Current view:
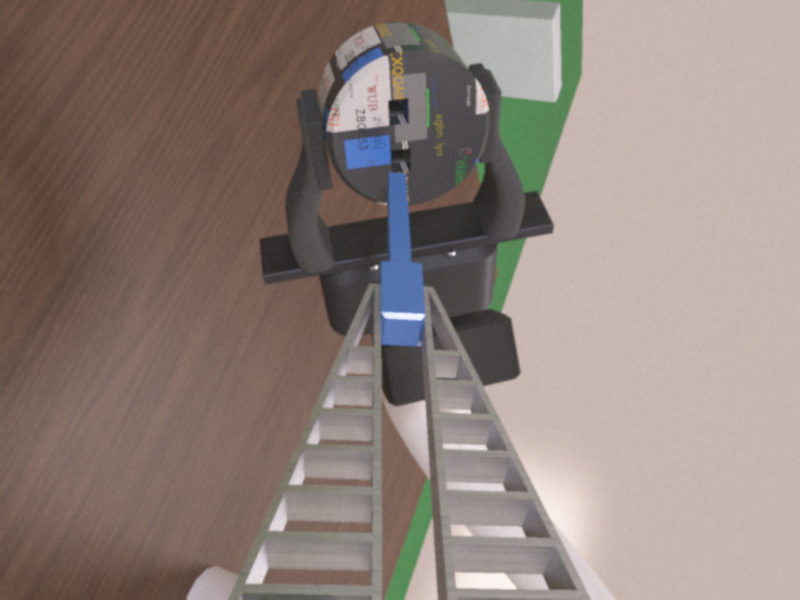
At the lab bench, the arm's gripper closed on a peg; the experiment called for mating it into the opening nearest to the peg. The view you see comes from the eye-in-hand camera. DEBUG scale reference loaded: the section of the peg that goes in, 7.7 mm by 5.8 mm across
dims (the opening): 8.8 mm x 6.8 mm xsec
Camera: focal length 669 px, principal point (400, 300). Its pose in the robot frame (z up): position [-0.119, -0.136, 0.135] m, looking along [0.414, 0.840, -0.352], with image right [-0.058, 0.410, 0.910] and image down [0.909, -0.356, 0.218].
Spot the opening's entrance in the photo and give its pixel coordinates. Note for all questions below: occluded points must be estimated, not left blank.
(401, 160)

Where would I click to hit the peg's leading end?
(396, 182)

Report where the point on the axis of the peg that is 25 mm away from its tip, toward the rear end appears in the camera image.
(397, 223)

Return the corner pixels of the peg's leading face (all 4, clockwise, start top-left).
(390, 172), (404, 173), (402, 191), (388, 190)

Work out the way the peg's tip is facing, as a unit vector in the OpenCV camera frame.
[-0.02, -0.64, 0.77]

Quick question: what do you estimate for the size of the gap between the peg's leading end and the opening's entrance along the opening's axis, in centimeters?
1.12

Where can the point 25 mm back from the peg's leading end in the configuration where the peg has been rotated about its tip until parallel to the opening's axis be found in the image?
(411, 222)

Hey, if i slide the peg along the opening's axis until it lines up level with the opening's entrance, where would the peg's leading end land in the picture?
(390, 166)

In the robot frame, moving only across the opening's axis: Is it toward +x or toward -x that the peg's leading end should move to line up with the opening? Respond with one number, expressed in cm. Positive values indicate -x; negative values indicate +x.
0.22

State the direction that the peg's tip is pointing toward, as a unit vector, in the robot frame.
[-0.26, 0.86, -0.43]

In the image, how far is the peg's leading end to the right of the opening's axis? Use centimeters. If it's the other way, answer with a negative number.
-0.41

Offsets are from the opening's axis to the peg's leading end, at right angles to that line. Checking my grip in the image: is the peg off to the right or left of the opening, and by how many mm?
Left, 4.1 mm

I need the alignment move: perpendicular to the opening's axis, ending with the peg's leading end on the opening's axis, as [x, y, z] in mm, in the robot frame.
[-2.2, 1.6, 3.2]

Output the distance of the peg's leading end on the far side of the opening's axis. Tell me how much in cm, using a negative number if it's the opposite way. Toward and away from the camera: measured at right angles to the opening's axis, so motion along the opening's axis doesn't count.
0.06

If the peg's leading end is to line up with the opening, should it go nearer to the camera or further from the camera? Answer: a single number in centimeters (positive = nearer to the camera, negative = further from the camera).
0.06

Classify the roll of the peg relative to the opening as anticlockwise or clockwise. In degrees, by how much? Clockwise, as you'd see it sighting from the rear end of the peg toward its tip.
7.5° clockwise
